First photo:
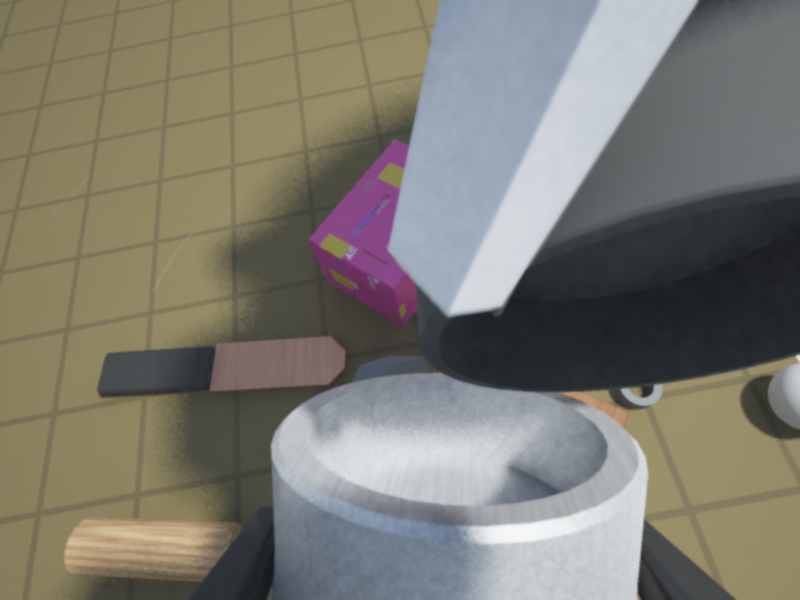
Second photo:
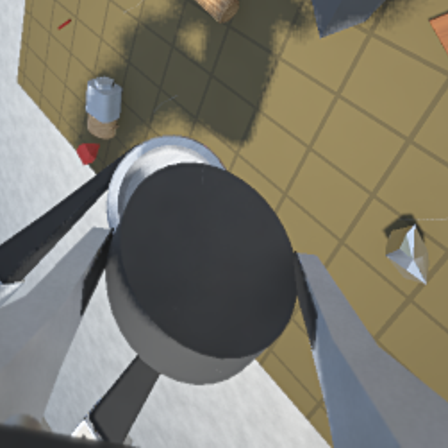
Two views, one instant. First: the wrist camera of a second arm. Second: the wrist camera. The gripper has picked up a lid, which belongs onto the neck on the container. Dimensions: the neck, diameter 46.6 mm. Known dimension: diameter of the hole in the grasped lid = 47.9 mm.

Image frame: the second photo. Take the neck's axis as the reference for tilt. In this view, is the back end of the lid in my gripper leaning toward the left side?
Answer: No
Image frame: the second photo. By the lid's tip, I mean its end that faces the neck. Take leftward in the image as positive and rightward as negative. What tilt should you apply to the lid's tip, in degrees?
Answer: -21°
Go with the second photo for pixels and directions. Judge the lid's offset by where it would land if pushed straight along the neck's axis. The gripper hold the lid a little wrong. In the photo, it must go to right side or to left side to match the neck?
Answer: Left side
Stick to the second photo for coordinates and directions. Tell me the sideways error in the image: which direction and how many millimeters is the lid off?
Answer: Right, 7.7 mm
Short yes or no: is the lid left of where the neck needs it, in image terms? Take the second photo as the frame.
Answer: No
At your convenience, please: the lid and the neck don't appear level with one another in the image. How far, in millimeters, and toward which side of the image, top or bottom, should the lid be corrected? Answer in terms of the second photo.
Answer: Toward the top, 22.0 mm
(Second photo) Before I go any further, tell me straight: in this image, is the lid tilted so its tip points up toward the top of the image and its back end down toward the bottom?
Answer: No
